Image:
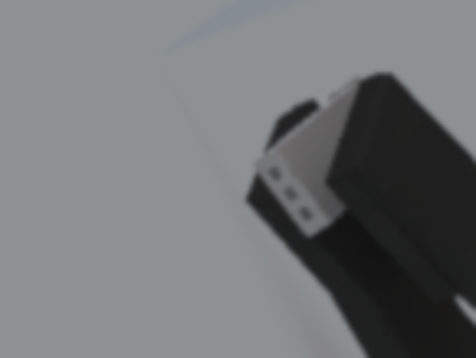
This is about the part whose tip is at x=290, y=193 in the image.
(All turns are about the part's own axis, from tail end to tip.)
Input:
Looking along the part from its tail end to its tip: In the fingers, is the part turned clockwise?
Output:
yes
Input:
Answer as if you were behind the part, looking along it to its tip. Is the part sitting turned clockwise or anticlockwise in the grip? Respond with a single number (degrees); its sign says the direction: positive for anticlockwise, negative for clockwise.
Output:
-12
